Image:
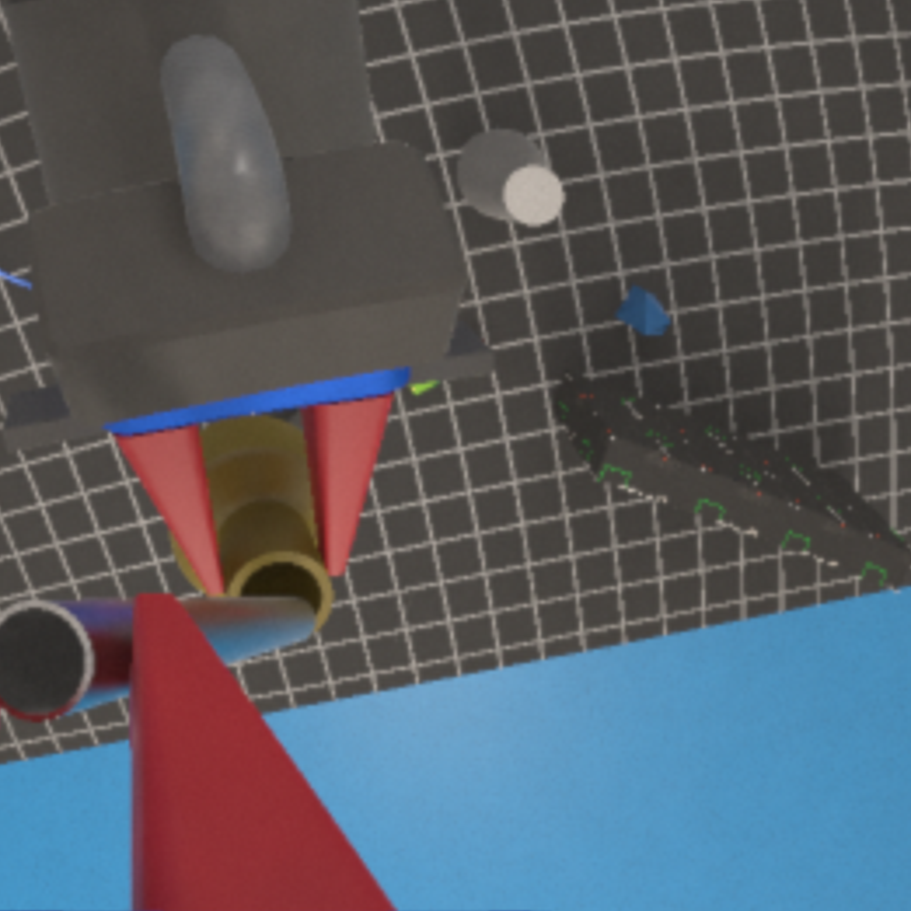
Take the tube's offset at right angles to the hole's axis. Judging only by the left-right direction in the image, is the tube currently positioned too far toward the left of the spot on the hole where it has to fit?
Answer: No

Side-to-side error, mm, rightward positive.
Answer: 1.6 mm

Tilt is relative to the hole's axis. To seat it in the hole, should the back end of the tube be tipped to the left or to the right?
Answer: right

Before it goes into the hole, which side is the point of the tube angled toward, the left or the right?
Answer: It's angled toward the right.

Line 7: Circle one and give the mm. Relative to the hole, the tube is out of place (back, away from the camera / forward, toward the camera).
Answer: Back, away from the camera, 4.4 mm

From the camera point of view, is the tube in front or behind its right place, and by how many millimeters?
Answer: Behind, 4.4 mm

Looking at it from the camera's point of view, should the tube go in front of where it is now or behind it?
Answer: front

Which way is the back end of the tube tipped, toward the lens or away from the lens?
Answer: Toward the lens
